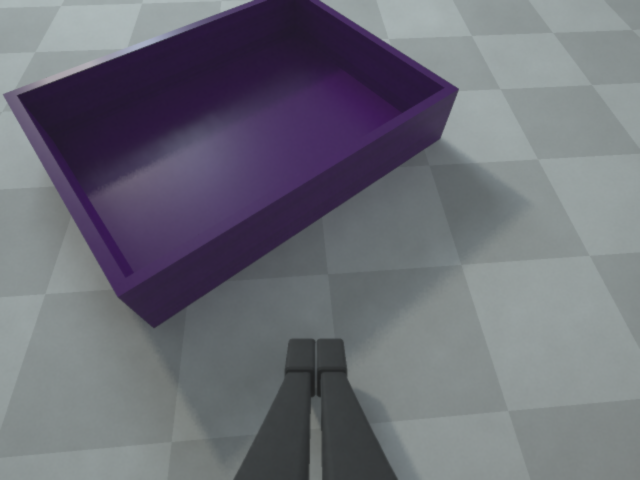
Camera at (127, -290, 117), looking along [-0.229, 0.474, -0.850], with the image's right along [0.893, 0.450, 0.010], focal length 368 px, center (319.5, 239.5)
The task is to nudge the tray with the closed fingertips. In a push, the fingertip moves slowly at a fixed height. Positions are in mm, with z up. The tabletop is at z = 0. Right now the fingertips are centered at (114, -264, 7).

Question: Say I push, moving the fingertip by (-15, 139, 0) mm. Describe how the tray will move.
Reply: It slides, and turns counterclockwise by about 20° (seen from above).
